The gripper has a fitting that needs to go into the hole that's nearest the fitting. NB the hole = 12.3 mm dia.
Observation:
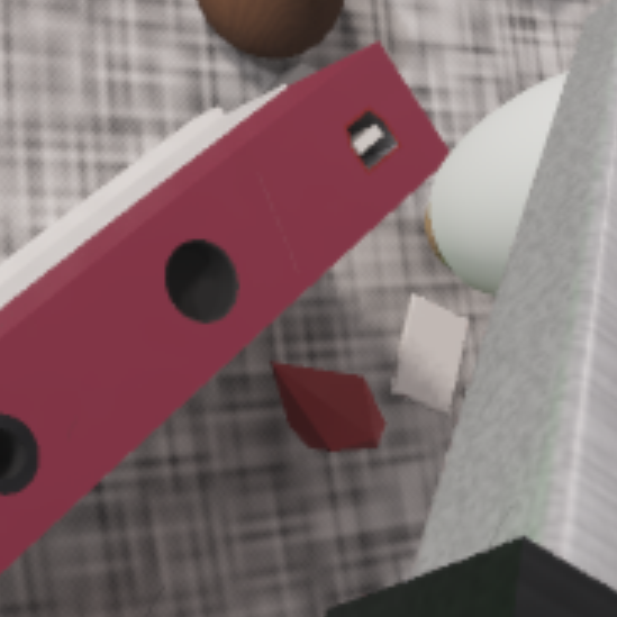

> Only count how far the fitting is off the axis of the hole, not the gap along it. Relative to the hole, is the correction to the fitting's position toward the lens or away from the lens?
Toward the lens
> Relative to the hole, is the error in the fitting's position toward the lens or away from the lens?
Away from the lens
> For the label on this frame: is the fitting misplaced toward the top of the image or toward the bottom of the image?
Bottom
